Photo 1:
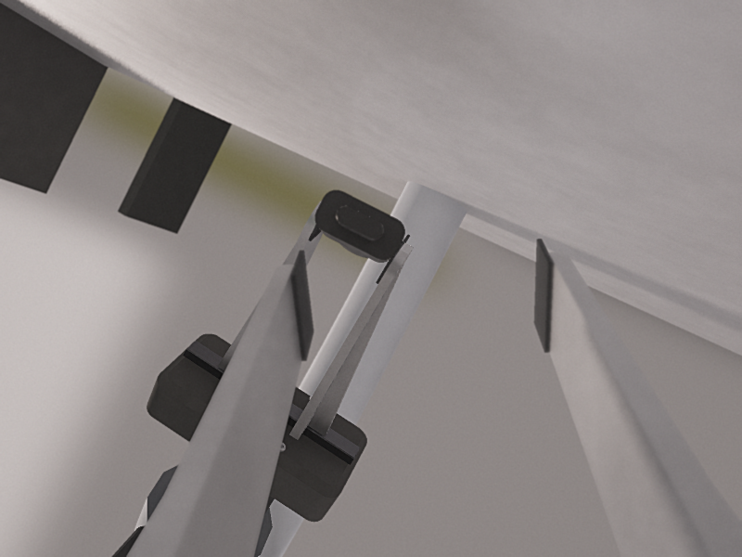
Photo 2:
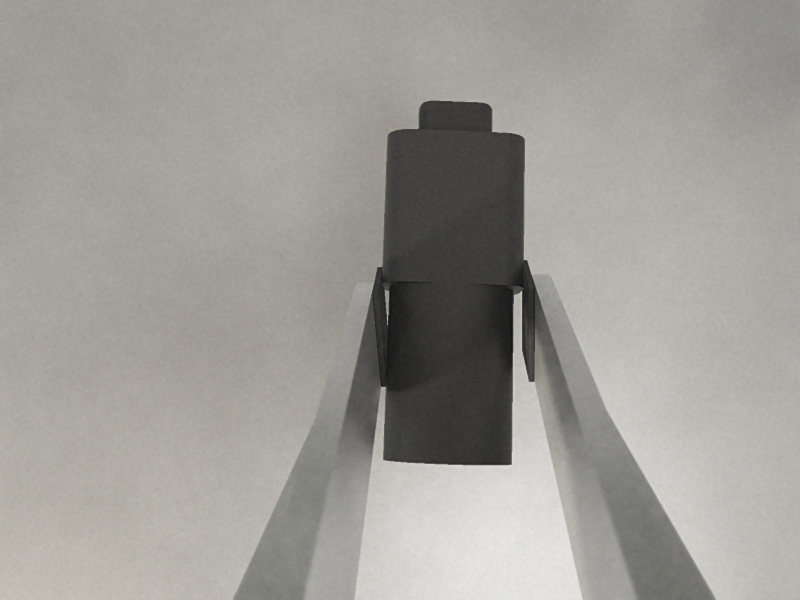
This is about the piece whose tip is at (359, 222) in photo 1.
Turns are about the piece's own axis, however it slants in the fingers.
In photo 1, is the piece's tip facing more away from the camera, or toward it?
toward
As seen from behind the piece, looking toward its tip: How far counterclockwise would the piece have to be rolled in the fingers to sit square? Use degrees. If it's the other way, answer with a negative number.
5.5
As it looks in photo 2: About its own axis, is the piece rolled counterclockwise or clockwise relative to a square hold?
clockwise
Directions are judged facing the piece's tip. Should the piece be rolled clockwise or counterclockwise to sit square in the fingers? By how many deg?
5.5° clockwise
